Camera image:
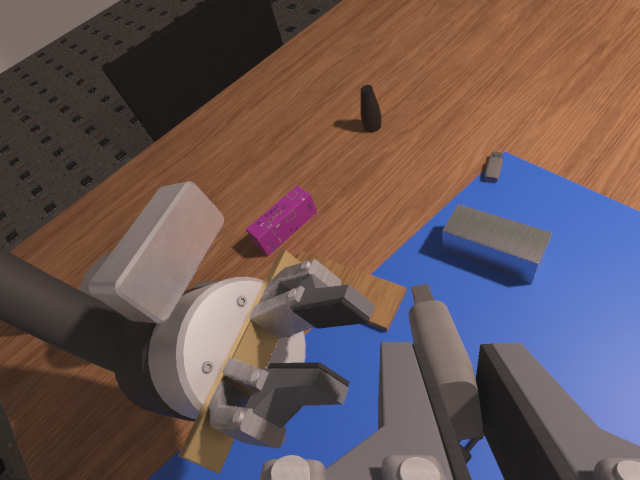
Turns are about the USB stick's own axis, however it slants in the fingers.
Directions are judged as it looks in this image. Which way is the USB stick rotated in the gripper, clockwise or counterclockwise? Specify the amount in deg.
Counterclockwise, 13 deg
